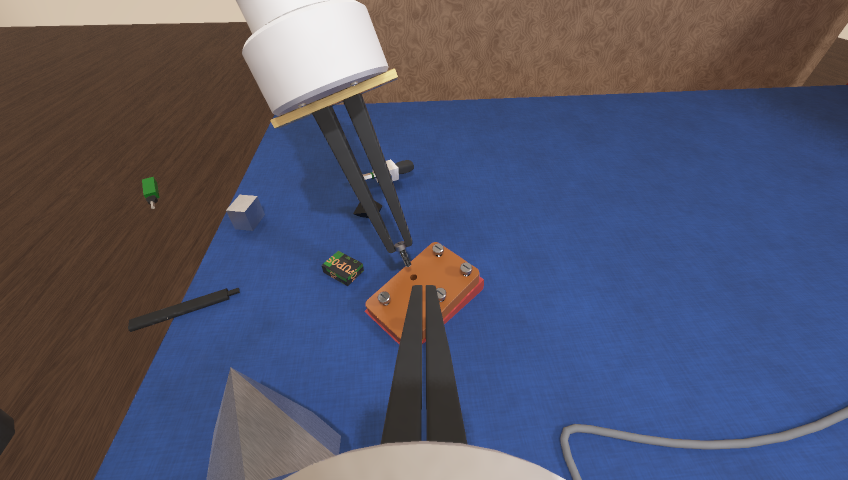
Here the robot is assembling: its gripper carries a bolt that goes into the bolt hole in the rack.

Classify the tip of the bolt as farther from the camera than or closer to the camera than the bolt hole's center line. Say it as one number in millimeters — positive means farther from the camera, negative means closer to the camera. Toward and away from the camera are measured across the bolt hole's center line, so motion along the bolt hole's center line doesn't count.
4
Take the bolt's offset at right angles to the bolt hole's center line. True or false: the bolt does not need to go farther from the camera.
True
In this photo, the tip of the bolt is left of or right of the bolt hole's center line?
left
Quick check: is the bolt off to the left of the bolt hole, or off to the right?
It's off to the left.
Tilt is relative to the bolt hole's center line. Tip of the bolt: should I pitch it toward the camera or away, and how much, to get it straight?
Away, 29.0°
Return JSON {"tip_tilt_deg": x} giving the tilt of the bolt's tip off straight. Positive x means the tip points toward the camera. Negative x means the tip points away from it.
{"tip_tilt_deg": 29.0}
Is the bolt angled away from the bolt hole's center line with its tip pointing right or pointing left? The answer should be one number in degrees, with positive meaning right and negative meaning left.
8.5
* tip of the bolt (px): (408, 265)
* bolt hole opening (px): (413, 277)
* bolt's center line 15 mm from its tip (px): (401, 249)
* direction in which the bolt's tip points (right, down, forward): [0.35, 0.86, 0.36]
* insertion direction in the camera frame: [0.12, 0.63, 0.77]
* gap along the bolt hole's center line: 12 mm
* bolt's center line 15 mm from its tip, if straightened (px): (405, 254)
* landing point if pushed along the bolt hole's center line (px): (411, 274)
